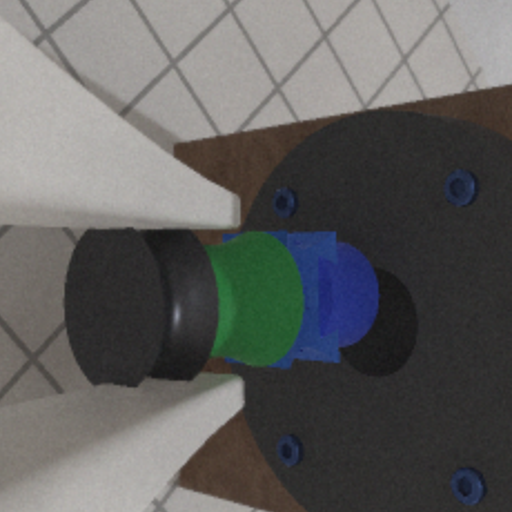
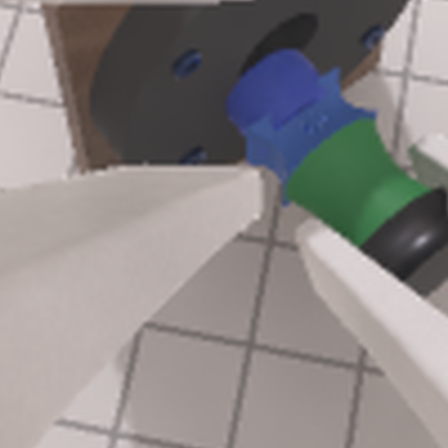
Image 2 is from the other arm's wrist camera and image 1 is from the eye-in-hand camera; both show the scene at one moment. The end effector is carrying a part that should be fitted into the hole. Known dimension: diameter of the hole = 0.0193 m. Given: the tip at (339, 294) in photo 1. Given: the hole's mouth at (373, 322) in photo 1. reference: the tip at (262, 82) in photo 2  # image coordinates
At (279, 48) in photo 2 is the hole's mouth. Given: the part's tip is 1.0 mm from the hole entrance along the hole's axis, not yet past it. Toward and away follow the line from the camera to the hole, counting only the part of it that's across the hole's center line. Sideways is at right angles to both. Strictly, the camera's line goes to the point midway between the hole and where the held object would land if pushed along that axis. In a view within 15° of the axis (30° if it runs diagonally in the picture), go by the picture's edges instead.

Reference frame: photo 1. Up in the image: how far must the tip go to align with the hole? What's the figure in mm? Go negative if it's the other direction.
-5.4
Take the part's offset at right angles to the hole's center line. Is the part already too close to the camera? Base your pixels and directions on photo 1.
No
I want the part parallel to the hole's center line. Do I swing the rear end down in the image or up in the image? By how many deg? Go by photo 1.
0 deg
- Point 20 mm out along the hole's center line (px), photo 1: (292, 328)
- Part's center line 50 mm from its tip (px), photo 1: (110, 306)
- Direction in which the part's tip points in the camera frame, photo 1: [0.77, 0.00, 0.64]
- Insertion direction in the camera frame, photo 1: [0.77, 0.00, 0.64]
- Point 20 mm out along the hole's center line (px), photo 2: (345, 122)
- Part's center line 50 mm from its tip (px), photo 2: (431, 275)
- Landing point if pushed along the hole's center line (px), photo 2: (259, 78)
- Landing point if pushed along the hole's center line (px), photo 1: (343, 293)
